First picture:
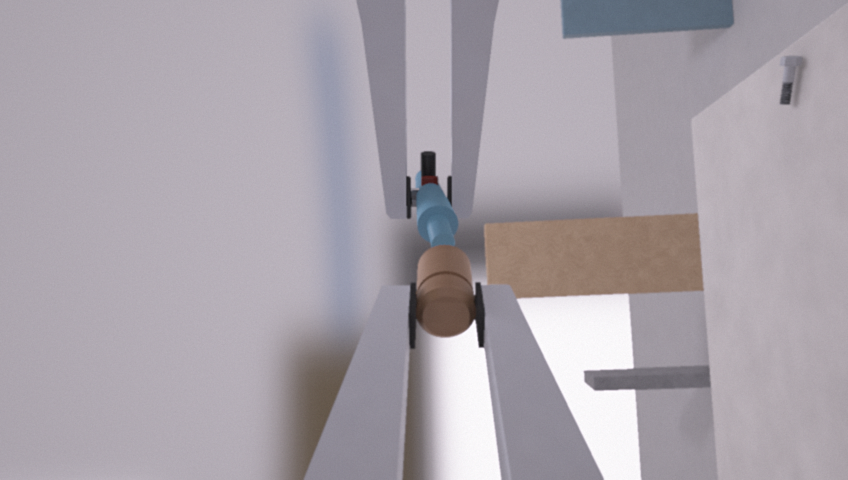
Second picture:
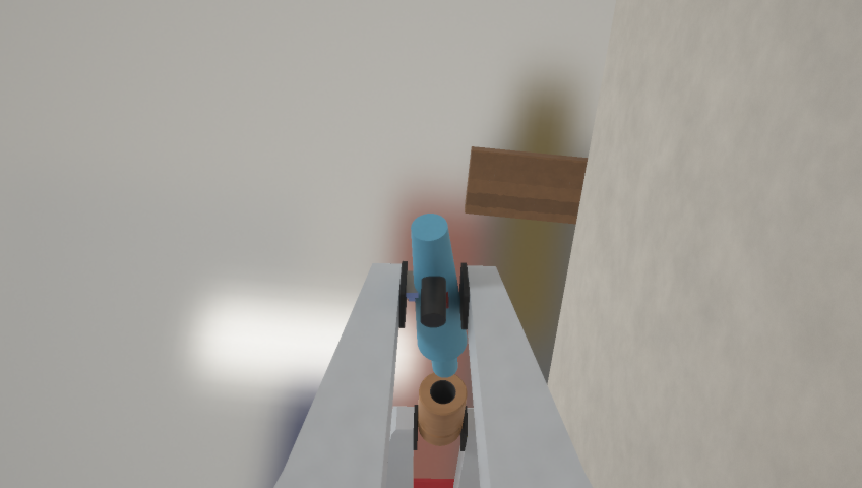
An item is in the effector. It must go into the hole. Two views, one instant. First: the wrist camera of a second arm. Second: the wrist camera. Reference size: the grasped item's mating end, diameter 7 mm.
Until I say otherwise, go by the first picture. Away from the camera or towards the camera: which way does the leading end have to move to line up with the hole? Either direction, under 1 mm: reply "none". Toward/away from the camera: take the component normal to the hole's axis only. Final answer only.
none
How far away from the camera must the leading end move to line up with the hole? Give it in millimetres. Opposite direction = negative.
0.0
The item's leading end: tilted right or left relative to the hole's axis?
Right
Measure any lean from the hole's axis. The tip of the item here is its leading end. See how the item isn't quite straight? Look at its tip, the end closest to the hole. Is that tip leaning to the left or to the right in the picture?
Right
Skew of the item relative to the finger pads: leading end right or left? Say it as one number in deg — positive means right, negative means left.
+6
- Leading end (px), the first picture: (443, 244)
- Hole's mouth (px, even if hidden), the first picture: (444, 267)
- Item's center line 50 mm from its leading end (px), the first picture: (426, 184)
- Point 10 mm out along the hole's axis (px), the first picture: (443, 251)
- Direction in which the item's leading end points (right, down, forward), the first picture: [0.11, 0.43, -0.89]
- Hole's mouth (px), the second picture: (443, 391)
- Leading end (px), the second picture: (445, 366)
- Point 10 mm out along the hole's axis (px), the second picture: (444, 375)
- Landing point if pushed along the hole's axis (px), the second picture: (442, 391)
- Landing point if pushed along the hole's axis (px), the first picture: (444, 267)
